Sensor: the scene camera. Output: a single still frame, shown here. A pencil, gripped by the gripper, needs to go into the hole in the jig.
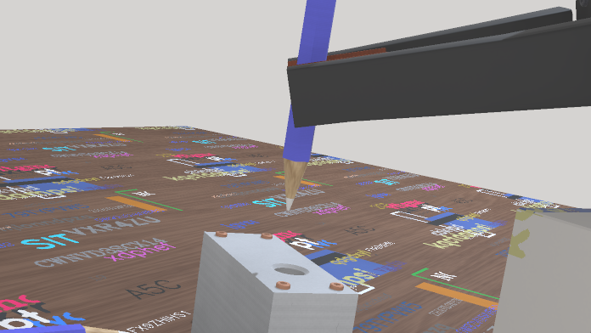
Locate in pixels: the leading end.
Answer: (288, 210)
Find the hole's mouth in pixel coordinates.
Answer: (290, 269)
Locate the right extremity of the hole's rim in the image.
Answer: (306, 271)
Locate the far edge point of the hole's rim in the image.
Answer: (290, 265)
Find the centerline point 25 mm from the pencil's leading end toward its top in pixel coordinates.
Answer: (298, 142)
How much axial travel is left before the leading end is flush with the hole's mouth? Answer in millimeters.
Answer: 20.4 mm
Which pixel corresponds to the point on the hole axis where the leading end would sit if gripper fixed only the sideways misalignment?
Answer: (298, 213)
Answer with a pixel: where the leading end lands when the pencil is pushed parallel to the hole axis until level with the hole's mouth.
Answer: (279, 265)
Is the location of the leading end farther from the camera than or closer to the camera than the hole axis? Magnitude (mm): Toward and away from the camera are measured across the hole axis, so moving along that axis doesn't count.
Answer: 3.3 mm farther
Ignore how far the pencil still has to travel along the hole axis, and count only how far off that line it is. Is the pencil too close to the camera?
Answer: No.
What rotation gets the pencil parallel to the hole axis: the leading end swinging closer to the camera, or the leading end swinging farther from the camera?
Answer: Closer
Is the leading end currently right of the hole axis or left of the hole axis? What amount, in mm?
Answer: 3.8 mm left
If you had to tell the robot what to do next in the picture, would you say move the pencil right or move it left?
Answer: I'd say move it right.
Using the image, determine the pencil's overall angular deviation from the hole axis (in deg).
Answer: 7
